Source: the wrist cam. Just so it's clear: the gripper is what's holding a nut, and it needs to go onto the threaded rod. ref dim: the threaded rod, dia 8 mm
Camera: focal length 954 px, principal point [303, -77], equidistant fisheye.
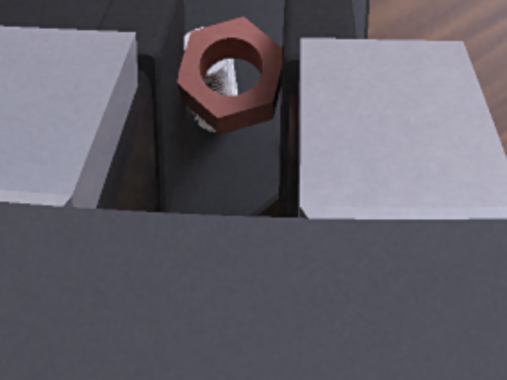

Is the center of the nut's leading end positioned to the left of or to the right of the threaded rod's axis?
Right

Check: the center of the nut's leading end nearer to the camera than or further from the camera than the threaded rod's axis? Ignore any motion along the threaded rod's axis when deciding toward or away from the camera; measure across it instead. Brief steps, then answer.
Leading end at [233, 86], threaded rod at [203, 51]
Gap along the axis ≈ 4.2 mm
Pushed straight on, it lands at [234, 97]
Its miss has a component of 50.7 px nearer to the camera
Scale that way ≈ 6.47 px/mm
Offset = 50.7 / 6.47 = 7.8 mm
Answer: Nearer

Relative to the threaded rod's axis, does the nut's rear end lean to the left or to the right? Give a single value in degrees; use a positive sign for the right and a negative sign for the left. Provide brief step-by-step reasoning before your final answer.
Leading end at [233, 86]
10 mm back along its center line: [229, 56]
If it were straight, that would be at [228, 57]
The difference has a component of 1.4 px to the right
At about 7.87 px/mm, that's 1.4 / 7.87 = 0.2 mm
Its rear end leans asin(0.2 / 10) = 1° that way, so its leading end points to the left
Answer: 1

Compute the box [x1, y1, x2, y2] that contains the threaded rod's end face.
[177, 27, 230, 75]

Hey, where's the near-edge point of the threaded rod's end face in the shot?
[208, 75]

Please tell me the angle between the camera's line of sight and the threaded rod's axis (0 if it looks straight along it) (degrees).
24

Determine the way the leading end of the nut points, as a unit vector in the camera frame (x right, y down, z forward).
[-0.02, 0.53, 0.84]
